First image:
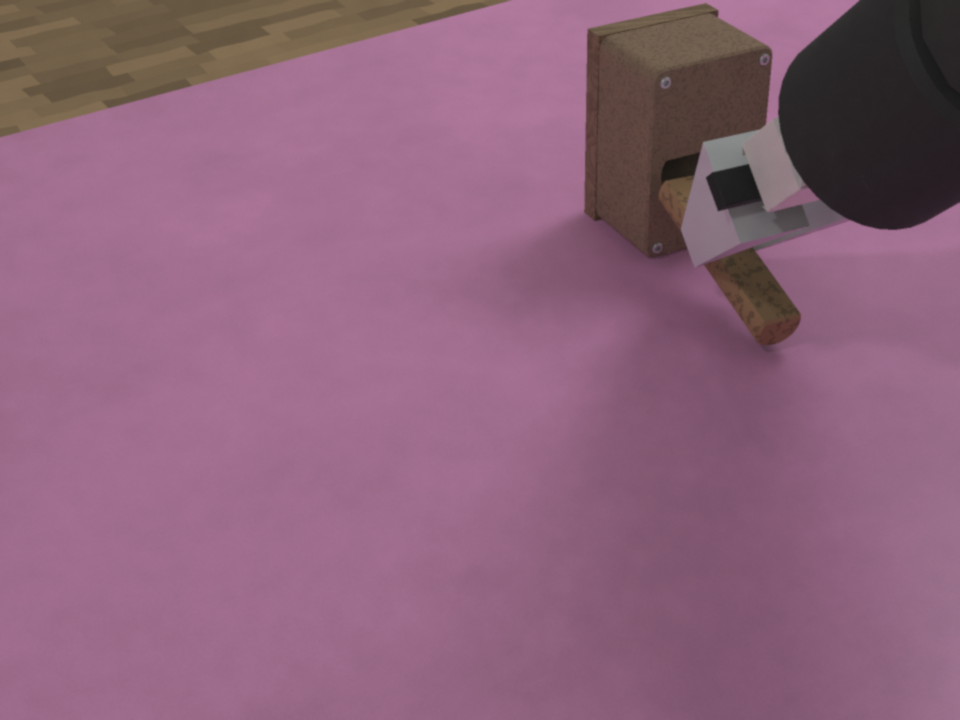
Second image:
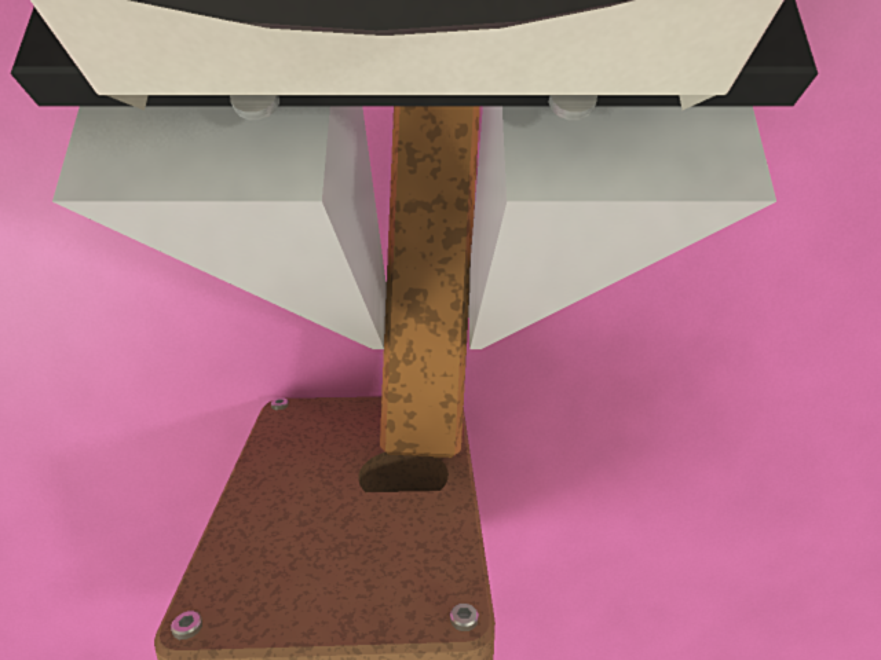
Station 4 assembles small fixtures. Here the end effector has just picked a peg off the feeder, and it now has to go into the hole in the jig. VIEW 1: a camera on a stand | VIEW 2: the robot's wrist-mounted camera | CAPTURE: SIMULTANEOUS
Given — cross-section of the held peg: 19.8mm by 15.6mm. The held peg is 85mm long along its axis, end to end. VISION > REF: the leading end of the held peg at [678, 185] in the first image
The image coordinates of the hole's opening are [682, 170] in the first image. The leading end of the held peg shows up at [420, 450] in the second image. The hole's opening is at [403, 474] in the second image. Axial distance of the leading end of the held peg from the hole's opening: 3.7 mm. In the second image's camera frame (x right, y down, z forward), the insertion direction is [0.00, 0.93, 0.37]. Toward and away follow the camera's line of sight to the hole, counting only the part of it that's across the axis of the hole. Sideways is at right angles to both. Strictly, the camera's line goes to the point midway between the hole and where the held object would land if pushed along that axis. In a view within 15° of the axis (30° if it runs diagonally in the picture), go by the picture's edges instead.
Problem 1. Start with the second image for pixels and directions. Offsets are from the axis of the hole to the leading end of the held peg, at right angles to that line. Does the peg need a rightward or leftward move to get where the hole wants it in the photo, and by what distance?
Leftward, 4.2 mm
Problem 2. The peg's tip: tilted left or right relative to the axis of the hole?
Left
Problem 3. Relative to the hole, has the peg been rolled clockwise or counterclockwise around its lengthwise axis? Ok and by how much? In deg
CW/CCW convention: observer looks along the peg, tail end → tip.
Clockwise, 2°
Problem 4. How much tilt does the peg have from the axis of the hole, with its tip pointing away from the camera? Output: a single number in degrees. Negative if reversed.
-16
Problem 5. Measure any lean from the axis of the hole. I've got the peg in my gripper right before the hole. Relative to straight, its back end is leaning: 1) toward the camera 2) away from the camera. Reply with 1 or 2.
2
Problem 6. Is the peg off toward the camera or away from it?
away
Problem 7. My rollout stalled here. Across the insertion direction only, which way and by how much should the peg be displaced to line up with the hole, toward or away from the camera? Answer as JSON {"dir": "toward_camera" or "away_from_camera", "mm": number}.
{"dir": "toward_camera", "mm": 4.5}
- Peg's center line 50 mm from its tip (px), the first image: [736, 267]
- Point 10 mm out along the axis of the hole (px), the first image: [695, 180]
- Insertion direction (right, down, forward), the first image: [-0.44, -0.50, 0.75]
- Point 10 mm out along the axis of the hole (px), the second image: [402, 438]
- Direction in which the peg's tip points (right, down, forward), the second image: [-0.05, 0.99, 0.10]
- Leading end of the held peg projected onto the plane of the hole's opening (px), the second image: [420, 462]
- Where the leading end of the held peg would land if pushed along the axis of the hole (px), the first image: [673, 182]
